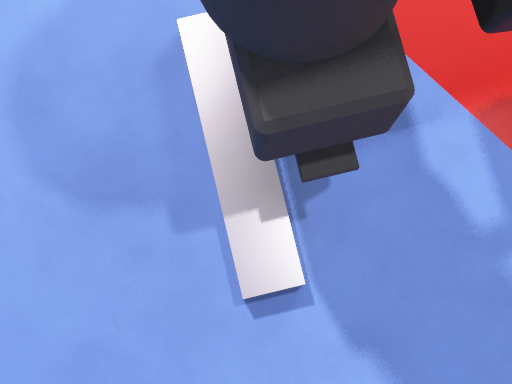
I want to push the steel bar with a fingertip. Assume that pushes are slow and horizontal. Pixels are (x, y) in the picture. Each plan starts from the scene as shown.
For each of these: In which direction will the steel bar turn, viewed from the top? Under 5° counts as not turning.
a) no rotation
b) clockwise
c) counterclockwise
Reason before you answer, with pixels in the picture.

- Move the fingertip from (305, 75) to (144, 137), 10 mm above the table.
Center of mass: (239, 151)
Looking along the push, its line passes 23 mm right of the center of mass.
Pushing on the right turns it counterclockwise.
Answer: c

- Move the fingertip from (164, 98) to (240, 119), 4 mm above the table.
Center of mass: (239, 151)
Looking along the push, its line passes 16 mm left of the center of mass.
Pushing on the left turns it clockwise.
Answer: b

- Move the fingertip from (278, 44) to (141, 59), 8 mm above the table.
Center of mass: (239, 151)
Looking along the push, its line passes 51 mm right of the center of mass.
Pushing on the right turns it counterclockwise.
Answer: c

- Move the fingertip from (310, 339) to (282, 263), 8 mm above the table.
Center of mass: (239, 151)
Looking along the push, its line passes 1 mm right of the center of mass.
That leaves almost no lever to turn it.
Answer: a

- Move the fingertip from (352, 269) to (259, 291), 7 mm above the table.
Center of mass: (239, 151)
Looking along the push, its line passes 67 mm left of the center of mass.
Pushing on the left turns it clockwise.
Answer: b

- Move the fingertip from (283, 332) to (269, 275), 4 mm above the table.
Center of mass: (239, 151)
The line of the push goes through the center of mass.
That leaves almost no lever to turn it.
Answer: a
